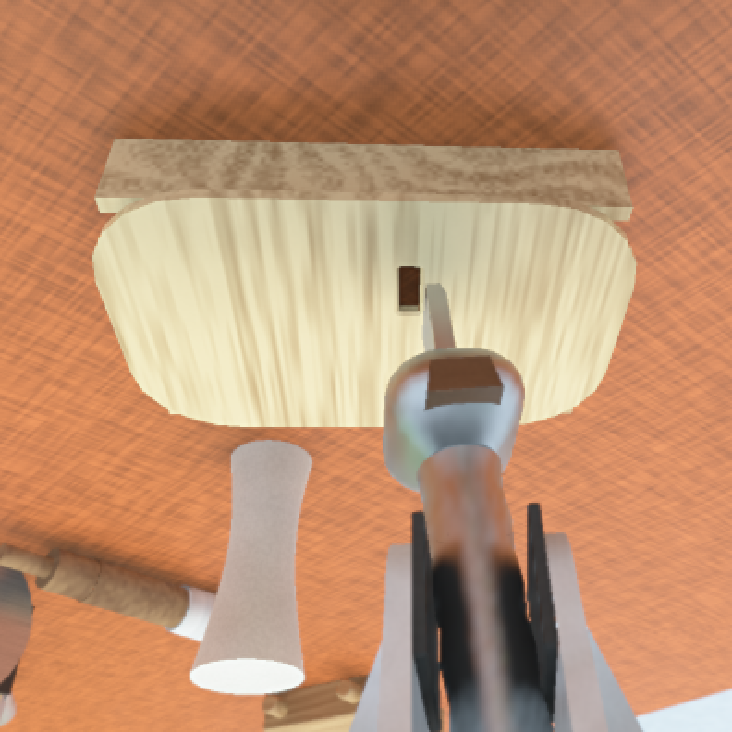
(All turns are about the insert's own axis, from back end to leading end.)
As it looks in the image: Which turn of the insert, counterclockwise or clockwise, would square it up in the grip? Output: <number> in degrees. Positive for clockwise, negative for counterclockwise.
-8
